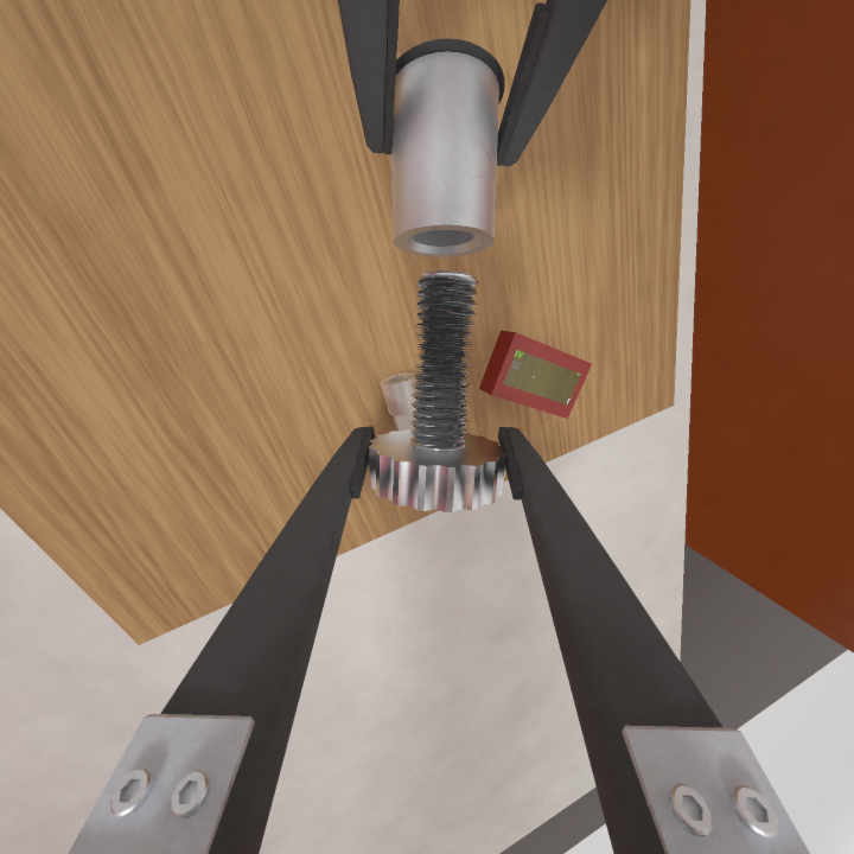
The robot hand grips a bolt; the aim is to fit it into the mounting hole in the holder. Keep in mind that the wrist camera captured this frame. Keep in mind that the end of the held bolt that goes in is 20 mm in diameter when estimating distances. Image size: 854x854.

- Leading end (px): [447, 277]
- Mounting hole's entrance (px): [443, 243]
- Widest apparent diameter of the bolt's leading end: 57 px
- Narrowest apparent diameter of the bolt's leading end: 12 px
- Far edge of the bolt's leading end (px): [447, 283]
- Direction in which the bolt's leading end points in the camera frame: [0.05, -0.98, -0.22]
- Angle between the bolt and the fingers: 67.7 degrees
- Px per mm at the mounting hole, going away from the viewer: 1.0
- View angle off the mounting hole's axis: 73.7 degrees
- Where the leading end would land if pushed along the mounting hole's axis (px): [447, 239]
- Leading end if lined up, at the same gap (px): [443, 280]
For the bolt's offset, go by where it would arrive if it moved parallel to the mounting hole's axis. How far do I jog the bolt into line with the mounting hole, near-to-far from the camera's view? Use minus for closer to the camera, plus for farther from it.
+3.6 mm
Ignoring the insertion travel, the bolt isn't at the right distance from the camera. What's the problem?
It's too close to the camera.
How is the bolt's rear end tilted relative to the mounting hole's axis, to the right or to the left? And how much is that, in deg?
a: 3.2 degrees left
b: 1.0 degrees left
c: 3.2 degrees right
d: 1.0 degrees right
a
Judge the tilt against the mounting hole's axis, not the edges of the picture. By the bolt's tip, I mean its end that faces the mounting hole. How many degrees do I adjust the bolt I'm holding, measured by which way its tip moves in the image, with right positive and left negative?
-3.2°
